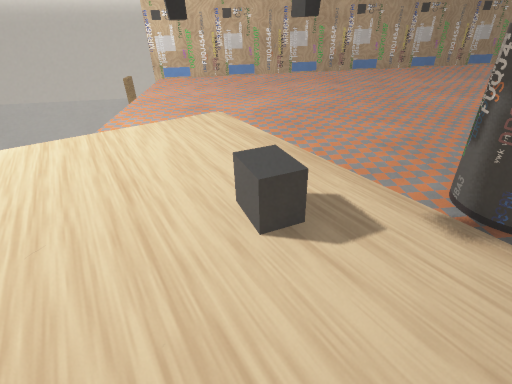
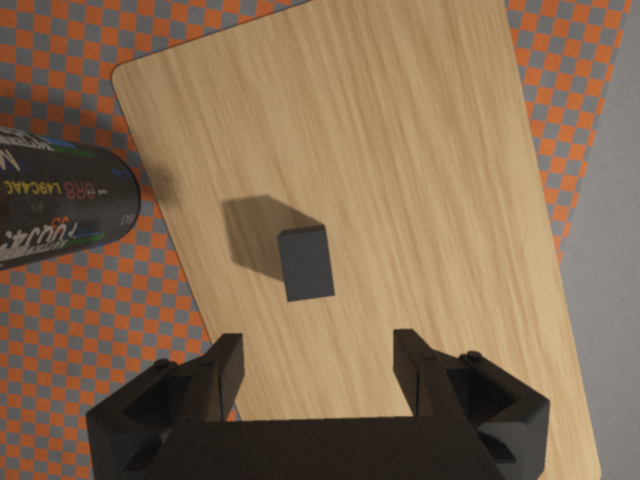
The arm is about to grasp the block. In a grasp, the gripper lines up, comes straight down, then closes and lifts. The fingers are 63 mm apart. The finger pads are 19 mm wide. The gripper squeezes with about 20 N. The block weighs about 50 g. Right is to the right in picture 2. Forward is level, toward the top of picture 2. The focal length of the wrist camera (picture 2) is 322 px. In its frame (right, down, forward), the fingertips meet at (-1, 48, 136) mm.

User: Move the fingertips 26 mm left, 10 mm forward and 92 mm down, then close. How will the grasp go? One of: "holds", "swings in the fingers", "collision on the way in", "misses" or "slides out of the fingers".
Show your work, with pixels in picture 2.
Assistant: Open fingertips: (235, 275) and (325, 273)
Their height above the table: 25 mm
Way in: a finger hits the block at (326, 264).
Answer: collision on the way in

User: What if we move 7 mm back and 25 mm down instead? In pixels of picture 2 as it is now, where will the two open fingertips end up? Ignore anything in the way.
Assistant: (255, 342) and (380, 338)

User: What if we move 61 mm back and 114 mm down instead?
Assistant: (277, 355) and (356, 353)

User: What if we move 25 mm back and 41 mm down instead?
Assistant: (261, 359) and (374, 356)

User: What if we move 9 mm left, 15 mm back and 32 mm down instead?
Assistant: (240, 352) and (359, 349)
